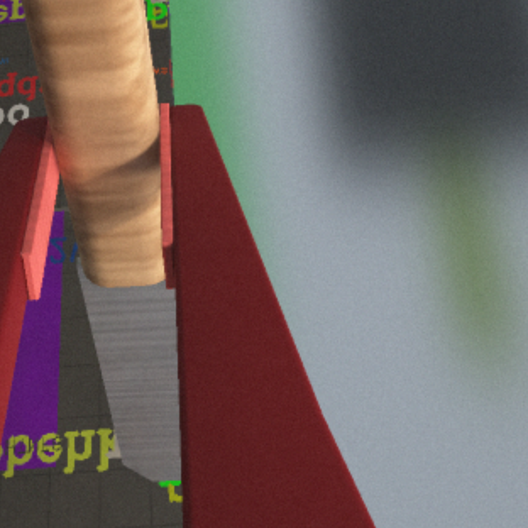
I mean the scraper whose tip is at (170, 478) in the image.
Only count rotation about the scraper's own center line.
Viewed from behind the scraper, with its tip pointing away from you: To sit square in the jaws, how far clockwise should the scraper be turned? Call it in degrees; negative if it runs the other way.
-2
